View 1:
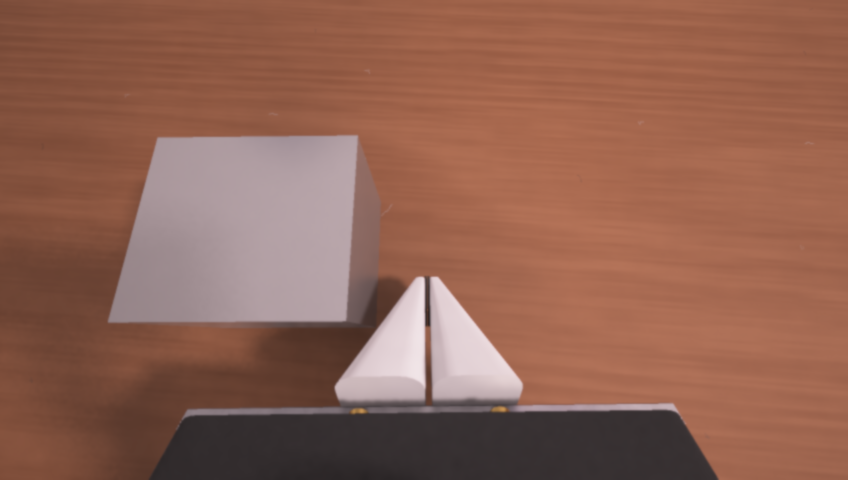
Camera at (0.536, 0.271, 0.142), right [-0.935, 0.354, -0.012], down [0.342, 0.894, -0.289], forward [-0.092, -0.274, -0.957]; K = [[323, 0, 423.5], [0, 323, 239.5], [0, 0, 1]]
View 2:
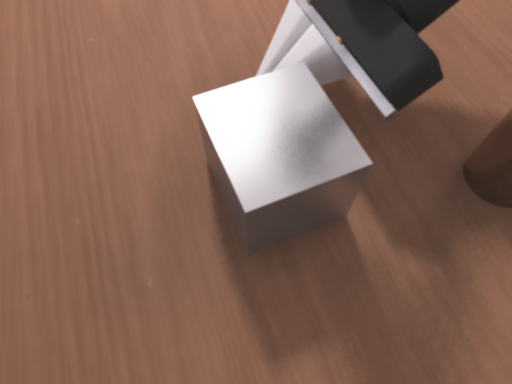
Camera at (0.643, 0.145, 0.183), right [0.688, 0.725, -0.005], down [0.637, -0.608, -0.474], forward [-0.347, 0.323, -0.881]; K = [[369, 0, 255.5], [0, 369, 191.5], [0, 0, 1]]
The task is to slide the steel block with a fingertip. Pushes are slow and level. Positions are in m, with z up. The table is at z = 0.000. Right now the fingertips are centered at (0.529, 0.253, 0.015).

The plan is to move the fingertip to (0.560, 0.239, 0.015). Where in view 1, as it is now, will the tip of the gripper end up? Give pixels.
(342, 280)

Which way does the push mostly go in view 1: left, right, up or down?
left

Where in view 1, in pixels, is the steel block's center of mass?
(282, 245)

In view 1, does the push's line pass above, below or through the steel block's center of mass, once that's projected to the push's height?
Below it

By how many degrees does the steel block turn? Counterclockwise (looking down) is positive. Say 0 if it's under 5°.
-22
